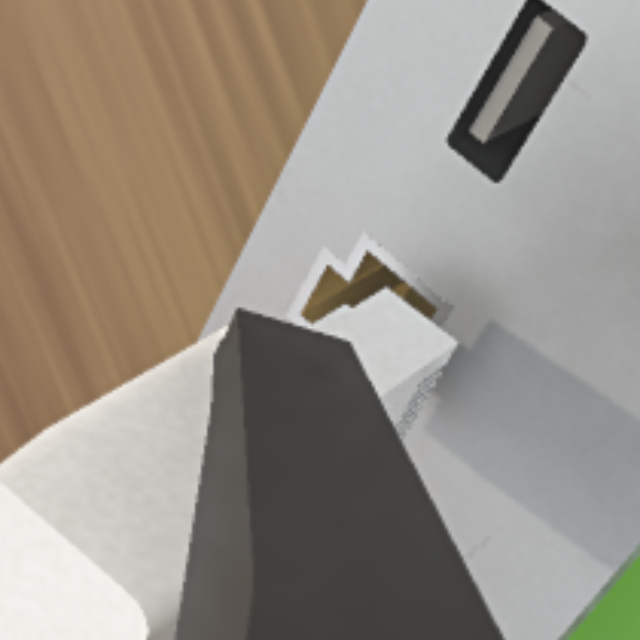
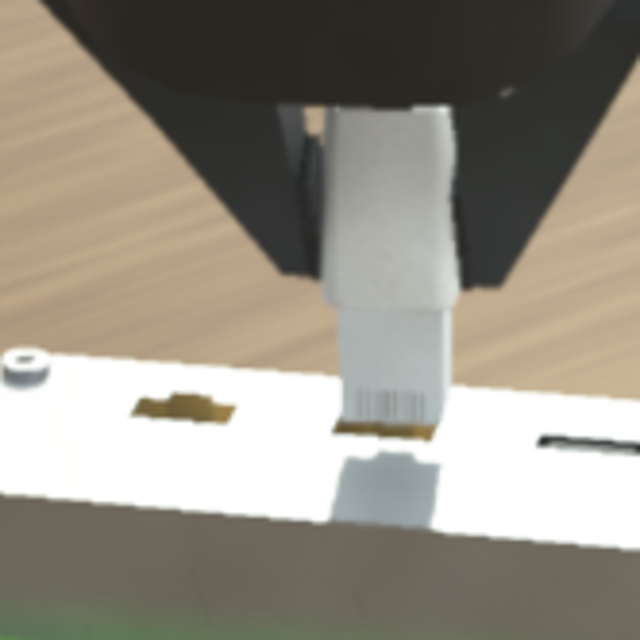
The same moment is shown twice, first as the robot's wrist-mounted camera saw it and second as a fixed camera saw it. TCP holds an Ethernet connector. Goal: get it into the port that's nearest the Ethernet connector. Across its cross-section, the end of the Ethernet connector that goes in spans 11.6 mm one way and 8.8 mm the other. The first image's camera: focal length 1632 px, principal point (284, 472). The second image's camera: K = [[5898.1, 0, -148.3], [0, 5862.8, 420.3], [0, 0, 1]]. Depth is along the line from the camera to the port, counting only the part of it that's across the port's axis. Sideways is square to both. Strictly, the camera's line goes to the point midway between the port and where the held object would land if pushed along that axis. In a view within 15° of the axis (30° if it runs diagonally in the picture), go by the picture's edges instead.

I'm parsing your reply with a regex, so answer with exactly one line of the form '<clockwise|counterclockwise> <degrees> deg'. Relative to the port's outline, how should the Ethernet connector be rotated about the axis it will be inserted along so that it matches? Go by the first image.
clockwise 3 deg
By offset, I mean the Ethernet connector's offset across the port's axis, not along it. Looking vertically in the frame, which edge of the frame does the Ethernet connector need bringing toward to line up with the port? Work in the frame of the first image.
The top edge
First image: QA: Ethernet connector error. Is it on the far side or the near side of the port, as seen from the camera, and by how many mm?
Near side, 3 mm
